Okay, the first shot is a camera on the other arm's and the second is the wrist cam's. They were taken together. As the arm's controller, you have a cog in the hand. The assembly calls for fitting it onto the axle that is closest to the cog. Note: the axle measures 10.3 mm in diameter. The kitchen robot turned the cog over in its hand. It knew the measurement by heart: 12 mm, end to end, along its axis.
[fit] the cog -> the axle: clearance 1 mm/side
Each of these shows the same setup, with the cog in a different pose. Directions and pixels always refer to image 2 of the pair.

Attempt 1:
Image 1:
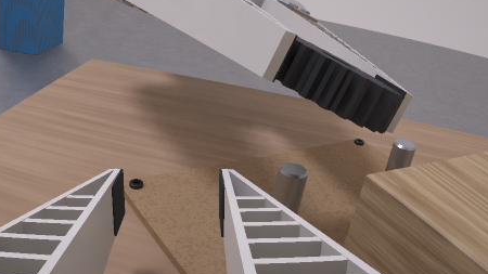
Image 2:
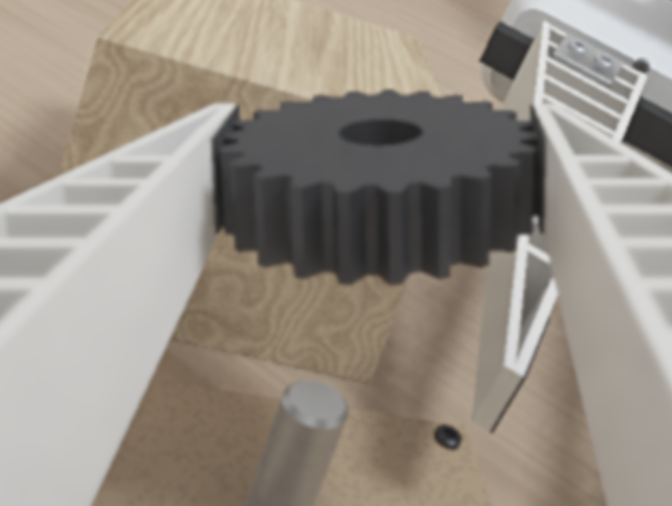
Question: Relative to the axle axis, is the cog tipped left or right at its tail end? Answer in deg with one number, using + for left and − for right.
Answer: 19

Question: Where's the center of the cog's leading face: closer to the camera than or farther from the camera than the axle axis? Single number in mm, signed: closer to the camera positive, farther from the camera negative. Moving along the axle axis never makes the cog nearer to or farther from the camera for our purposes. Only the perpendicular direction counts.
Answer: -5.6
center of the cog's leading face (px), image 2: [381, 210]
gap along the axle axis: 28.9 mm

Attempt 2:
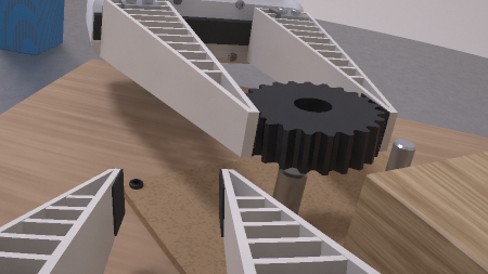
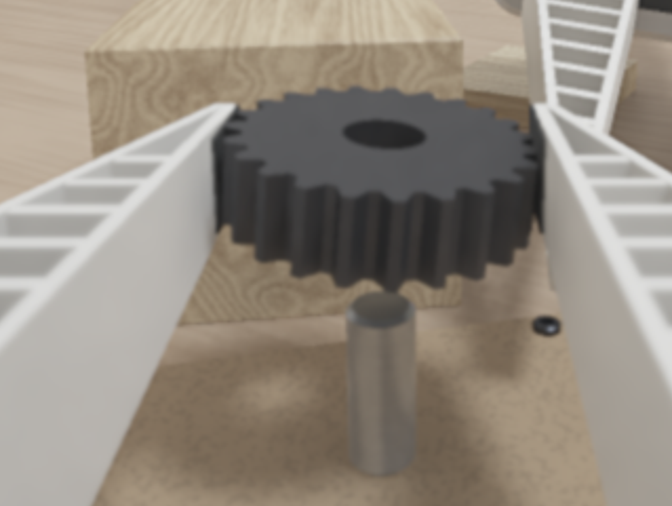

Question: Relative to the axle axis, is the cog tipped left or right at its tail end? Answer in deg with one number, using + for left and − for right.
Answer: -5

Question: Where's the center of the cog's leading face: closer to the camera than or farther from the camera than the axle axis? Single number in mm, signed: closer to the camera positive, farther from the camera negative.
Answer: -4.1
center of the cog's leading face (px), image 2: [378, 211]
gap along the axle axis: 12.8 mm

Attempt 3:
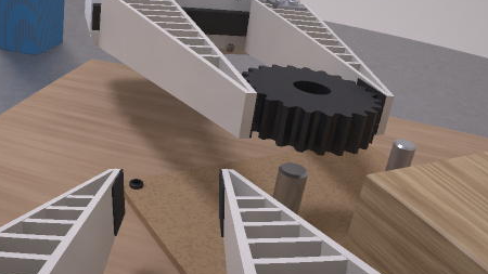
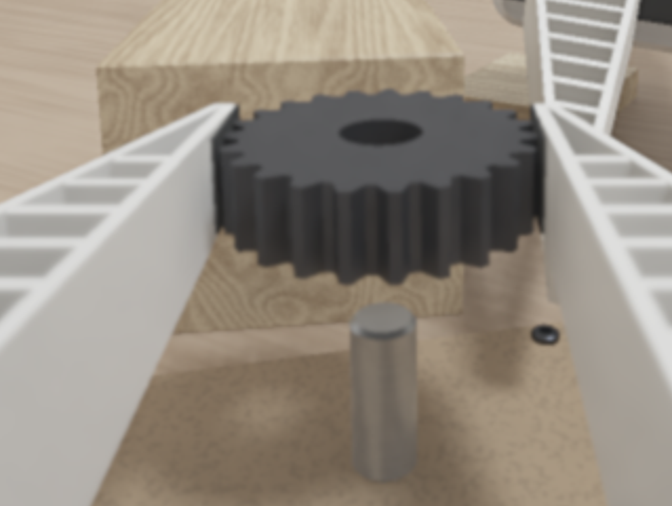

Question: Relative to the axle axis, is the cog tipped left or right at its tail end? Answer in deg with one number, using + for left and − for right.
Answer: 0

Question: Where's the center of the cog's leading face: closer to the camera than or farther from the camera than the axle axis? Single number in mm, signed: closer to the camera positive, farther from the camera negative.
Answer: 0.0
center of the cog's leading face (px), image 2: [381, 210]
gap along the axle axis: 17.1 mm

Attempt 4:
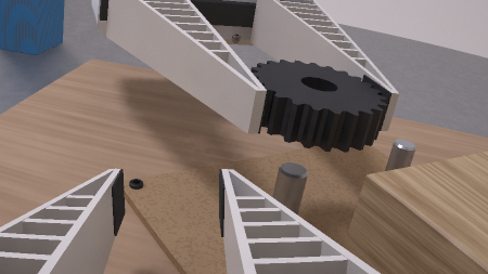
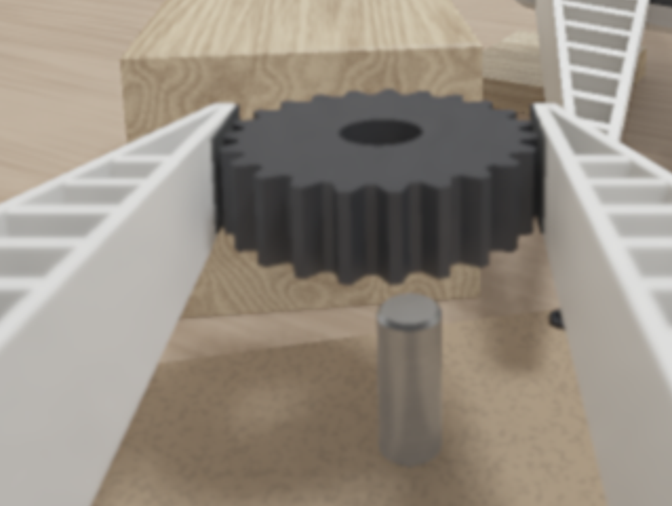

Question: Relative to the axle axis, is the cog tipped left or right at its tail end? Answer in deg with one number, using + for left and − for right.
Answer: 0

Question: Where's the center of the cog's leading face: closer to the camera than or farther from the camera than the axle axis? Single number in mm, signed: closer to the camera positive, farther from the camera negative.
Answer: 2.4
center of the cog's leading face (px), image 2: [381, 210]
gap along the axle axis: 17.6 mm

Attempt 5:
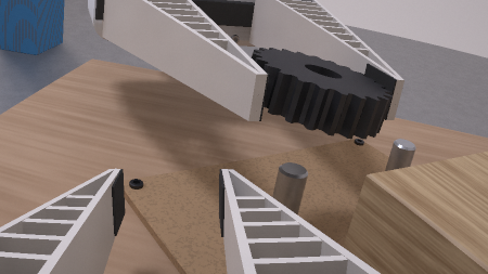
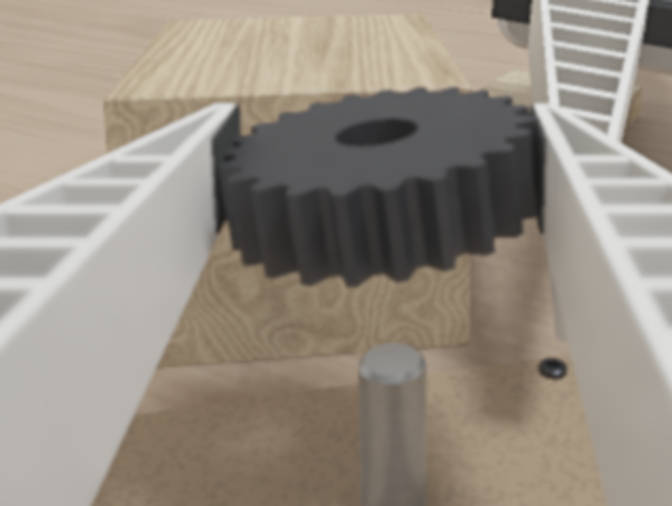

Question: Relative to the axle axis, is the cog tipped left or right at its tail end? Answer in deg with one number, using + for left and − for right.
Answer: 7

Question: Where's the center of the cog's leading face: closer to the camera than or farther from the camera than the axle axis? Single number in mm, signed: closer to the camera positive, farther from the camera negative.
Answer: -1.5
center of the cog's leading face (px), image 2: [387, 210]
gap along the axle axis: 23.2 mm

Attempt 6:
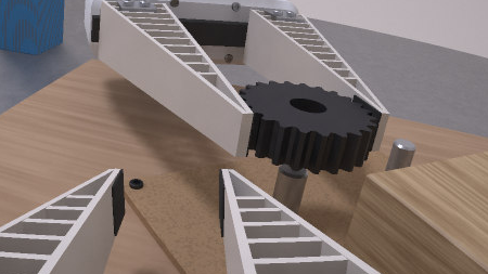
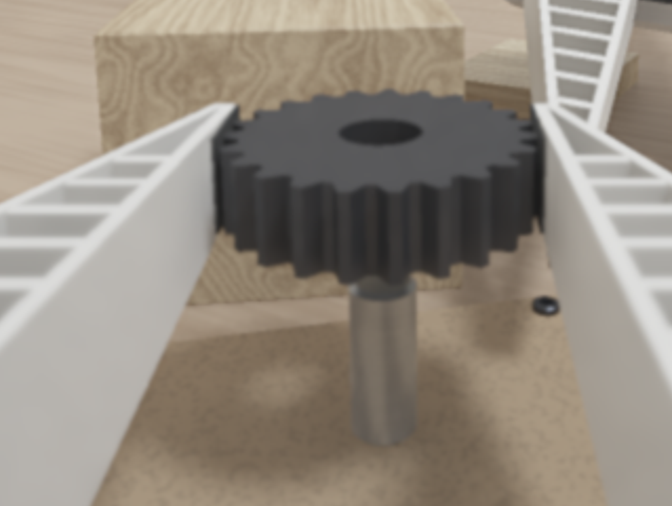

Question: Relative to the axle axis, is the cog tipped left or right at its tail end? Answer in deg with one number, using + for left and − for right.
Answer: 0

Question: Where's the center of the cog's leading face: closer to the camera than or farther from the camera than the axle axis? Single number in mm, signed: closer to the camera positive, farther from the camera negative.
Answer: 0.0
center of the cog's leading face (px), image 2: [381, 210]
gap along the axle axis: 11.0 mm
